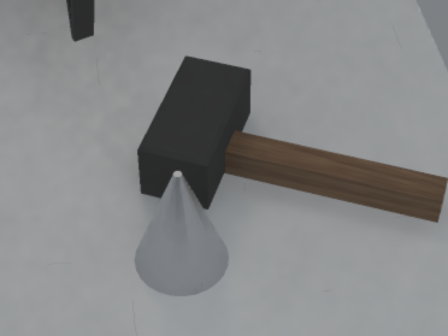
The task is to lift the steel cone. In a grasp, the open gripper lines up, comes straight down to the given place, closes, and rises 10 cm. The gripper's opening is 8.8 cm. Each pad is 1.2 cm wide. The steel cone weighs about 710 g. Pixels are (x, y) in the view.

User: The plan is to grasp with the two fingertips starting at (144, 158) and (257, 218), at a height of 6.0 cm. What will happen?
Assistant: A finger catches its edge, and pushes it aside.
